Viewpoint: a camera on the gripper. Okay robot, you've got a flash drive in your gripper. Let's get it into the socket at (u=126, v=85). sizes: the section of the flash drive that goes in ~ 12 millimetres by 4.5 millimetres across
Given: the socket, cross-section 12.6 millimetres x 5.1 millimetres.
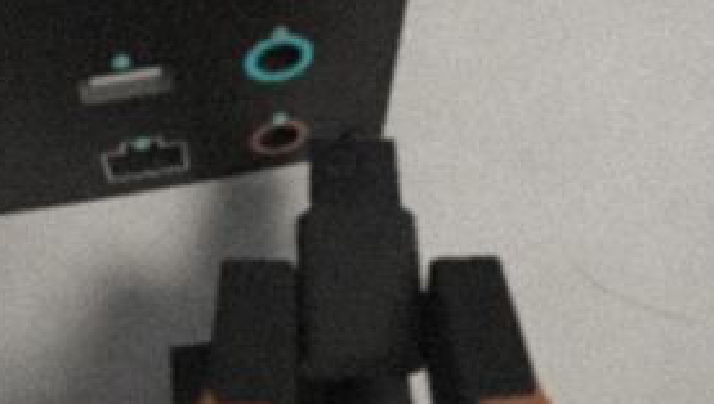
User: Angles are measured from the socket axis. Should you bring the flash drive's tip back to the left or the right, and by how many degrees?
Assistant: The left, 13°

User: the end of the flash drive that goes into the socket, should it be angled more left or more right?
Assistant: left

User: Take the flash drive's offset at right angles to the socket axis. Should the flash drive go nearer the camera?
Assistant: Yes

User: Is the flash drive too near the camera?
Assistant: No

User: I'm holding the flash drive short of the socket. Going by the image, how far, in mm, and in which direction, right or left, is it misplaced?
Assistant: 27.9 mm, right

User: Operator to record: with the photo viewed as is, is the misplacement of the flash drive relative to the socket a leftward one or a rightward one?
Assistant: Rightward

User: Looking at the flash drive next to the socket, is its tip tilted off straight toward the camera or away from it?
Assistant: Its tip is tilted off away from the camera.

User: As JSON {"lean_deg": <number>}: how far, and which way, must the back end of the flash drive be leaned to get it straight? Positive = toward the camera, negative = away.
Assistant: {"lean_deg": -7}

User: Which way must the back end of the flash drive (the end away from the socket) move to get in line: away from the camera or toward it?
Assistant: Away from the camera
